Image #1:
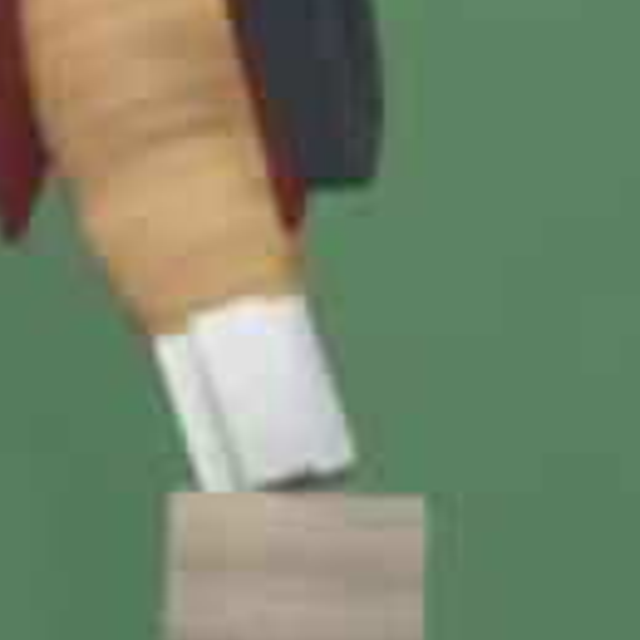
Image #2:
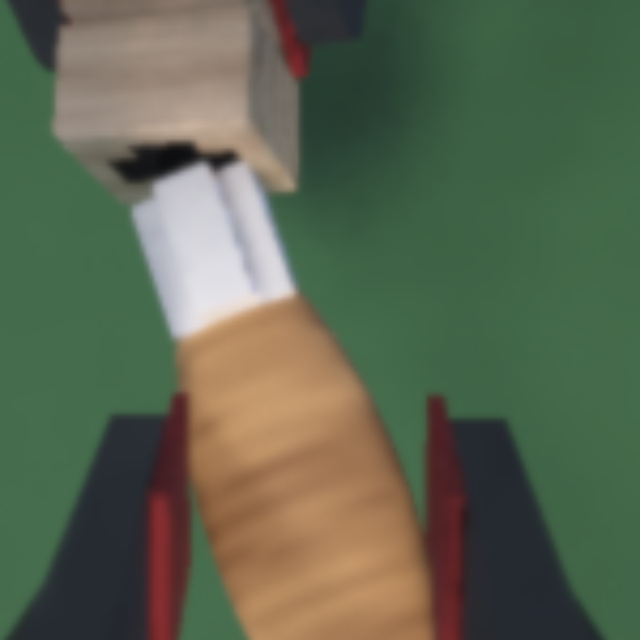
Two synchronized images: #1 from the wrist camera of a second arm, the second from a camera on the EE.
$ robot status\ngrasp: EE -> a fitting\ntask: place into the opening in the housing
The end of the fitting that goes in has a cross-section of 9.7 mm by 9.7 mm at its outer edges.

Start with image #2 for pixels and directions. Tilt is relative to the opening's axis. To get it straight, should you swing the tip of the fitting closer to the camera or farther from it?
closer
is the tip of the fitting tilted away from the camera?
yes
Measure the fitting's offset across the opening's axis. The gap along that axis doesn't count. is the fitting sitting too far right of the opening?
yes
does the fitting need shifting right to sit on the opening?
no
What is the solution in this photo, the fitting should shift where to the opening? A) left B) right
A
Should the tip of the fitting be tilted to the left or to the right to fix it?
The tip should be tilted to the right.
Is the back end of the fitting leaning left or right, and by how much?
Right, 19°
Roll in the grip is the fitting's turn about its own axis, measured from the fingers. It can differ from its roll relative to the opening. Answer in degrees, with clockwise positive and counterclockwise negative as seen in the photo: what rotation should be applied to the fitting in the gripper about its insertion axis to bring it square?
+13°
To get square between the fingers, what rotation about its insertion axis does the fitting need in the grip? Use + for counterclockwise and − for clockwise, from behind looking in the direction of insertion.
-13°
